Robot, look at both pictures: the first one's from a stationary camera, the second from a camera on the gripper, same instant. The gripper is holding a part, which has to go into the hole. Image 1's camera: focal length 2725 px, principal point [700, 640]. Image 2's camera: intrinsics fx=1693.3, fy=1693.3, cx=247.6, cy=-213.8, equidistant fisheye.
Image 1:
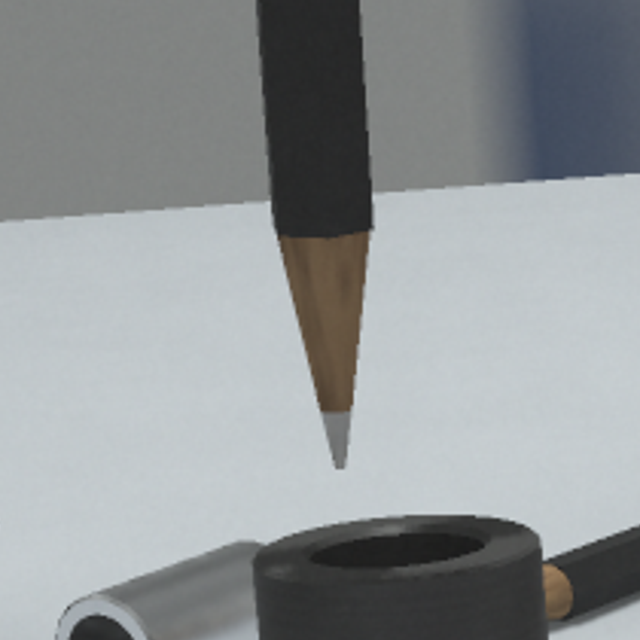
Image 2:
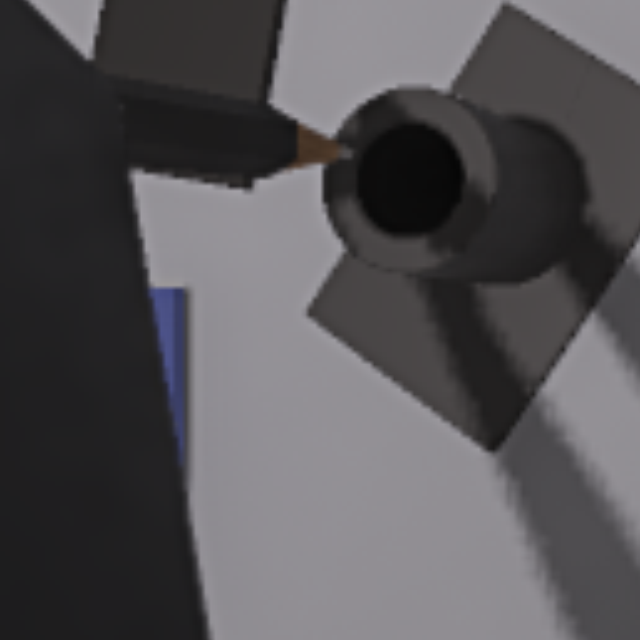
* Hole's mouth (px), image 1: [396, 545]
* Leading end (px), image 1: [340, 467]
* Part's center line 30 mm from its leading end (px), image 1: [316, 124]
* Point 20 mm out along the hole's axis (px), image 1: [377, 324]
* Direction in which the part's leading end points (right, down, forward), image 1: [0.02, 0.94, 0.34]
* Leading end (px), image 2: [350, 153]
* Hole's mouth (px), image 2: [407, 179]
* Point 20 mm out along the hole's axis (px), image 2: [348, 163]
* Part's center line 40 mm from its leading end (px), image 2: [184, 129]
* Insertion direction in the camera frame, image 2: [0.45, 0.31, 0.84]
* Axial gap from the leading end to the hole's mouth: 8.2 mm
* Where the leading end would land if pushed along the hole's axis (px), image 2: [374, 160]
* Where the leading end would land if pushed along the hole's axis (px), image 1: [348, 558]

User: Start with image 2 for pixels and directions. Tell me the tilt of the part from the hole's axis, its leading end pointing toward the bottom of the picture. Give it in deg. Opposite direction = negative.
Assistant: -4.0

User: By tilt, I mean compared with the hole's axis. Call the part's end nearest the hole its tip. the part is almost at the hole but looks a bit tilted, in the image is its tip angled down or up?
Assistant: its tip is angled up.

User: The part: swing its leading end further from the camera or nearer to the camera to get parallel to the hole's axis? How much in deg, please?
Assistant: Further, 3.5°

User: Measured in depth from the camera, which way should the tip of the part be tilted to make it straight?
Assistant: Away from the camera

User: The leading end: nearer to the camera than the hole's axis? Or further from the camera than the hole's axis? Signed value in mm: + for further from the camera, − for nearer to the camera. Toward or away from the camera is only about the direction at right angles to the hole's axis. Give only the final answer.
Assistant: 5.5

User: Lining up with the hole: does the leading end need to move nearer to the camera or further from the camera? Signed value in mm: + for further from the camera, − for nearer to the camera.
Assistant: -5.5
